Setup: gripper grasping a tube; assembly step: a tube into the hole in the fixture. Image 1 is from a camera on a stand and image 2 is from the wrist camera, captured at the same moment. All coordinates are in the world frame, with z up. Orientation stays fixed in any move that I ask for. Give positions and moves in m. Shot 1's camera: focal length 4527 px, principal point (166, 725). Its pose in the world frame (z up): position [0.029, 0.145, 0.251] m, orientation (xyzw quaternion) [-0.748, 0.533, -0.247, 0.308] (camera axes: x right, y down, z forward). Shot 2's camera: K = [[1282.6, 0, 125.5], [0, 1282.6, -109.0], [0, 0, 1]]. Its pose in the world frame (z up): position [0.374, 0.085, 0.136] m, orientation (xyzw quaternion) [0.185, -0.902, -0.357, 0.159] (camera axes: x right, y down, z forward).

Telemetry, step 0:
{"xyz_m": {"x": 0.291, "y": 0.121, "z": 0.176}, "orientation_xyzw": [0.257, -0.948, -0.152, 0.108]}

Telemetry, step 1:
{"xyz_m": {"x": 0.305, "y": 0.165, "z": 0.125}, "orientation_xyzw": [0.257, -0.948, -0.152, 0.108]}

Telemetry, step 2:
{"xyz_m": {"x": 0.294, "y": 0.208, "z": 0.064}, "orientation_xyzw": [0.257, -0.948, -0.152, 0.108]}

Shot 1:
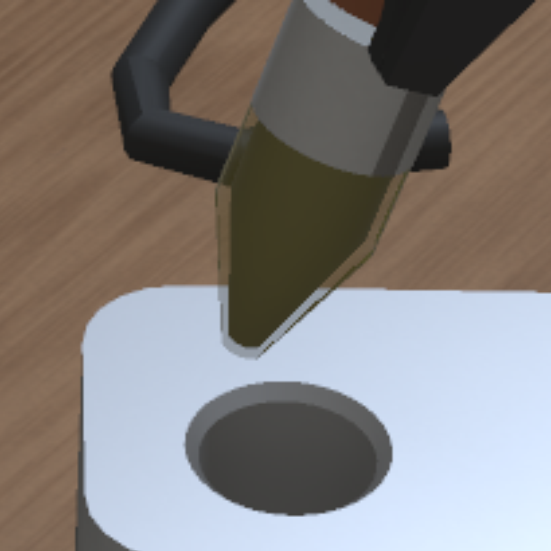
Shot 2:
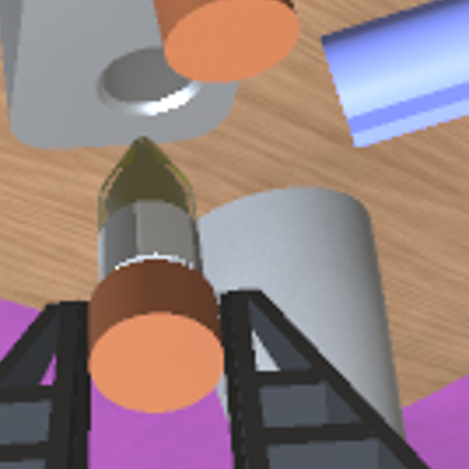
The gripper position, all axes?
{"x": 0.294, "y": 0.208, "z": 0.064}
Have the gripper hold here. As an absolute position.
{"x": 0.294, "y": 0.208, "z": 0.064}
